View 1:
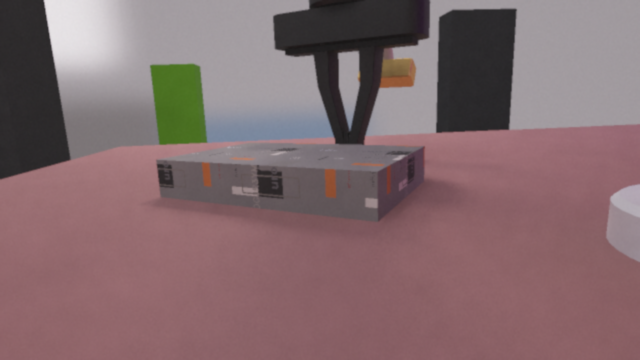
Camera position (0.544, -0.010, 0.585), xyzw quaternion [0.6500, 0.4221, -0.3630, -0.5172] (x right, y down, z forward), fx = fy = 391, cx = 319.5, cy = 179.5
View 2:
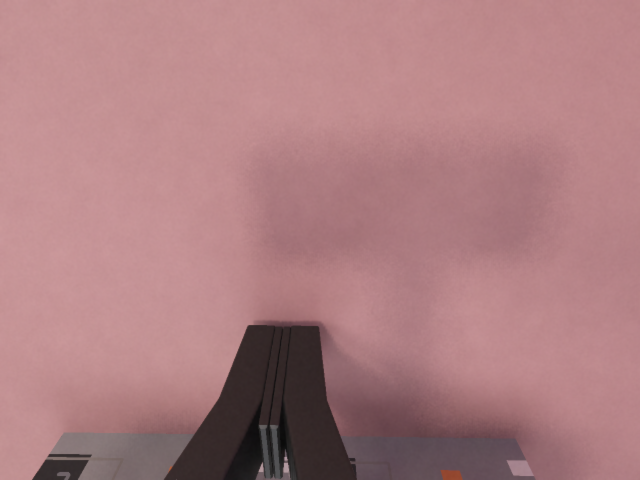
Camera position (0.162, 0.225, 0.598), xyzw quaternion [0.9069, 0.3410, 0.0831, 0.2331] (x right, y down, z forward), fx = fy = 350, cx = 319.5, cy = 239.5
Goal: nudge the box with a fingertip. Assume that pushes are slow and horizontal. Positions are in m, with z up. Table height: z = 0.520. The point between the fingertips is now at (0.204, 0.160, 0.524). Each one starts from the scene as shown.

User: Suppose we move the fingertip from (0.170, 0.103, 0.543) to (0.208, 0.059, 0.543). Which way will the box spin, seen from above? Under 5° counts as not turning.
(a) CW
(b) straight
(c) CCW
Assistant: c

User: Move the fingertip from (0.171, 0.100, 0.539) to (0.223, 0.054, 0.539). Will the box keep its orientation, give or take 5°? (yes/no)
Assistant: no

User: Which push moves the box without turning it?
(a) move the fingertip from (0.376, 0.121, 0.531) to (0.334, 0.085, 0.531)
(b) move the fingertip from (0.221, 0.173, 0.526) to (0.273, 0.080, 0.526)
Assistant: (b)

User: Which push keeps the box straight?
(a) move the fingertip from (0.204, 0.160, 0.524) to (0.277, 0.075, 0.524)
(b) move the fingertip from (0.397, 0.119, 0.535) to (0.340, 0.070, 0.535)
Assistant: (a)

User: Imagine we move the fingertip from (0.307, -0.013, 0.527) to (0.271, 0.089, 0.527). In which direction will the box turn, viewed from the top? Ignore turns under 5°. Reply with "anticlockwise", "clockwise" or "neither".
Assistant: neither

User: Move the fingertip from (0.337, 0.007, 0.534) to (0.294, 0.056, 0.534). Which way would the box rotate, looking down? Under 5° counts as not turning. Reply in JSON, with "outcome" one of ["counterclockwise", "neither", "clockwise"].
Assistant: {"outcome": "neither"}

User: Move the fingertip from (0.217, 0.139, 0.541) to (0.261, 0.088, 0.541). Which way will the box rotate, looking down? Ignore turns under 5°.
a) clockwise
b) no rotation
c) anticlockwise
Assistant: b

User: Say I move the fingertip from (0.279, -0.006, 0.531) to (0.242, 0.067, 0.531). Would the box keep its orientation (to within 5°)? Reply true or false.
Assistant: false
